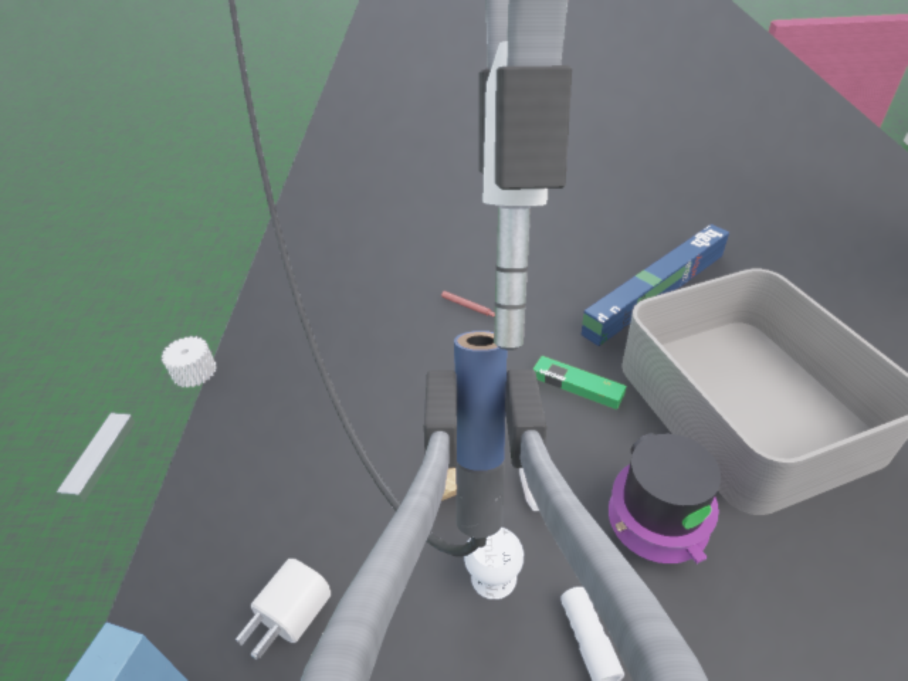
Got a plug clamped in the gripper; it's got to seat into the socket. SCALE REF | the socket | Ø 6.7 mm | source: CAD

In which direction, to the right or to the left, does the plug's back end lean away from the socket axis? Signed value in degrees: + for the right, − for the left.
+1

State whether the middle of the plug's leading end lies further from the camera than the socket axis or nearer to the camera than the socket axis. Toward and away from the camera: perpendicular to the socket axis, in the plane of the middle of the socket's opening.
nearer

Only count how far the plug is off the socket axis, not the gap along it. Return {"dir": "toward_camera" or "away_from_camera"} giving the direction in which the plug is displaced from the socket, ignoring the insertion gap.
{"dir": "toward_camera"}

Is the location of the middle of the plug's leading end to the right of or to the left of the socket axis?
right

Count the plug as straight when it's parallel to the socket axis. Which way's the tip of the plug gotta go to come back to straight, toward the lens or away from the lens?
Away

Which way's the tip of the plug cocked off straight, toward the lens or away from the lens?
Toward
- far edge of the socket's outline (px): (481, 335)
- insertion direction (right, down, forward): [0.01, 0.92, 0.38]
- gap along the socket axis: 2.6 mm
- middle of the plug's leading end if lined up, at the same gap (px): (480, 330)
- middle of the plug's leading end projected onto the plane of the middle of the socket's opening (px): (507, 358)
